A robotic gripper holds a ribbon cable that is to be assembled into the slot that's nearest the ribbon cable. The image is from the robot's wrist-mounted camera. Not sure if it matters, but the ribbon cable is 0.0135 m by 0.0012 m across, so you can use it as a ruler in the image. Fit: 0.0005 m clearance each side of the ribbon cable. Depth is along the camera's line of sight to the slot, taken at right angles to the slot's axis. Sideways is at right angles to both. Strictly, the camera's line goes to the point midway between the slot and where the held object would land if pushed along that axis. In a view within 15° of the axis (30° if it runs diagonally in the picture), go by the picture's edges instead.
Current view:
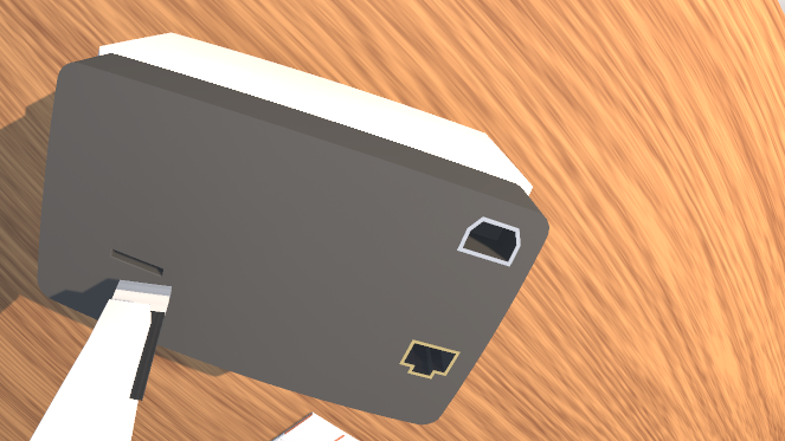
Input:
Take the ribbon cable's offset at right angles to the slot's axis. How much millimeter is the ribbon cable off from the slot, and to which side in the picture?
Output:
5 mm to the right

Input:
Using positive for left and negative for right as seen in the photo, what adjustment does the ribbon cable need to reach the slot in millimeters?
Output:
+5 mm

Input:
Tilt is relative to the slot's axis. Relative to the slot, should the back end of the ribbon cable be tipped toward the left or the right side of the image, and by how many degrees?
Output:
Toward the left side, 11 degrees

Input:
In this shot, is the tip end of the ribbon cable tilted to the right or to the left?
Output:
It's tilted to the left.

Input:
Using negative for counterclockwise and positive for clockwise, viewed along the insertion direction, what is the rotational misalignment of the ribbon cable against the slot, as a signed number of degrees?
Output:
-10°

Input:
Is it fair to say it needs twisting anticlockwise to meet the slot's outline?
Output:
No

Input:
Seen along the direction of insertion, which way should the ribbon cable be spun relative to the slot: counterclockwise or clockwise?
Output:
It should be spun clockwise.
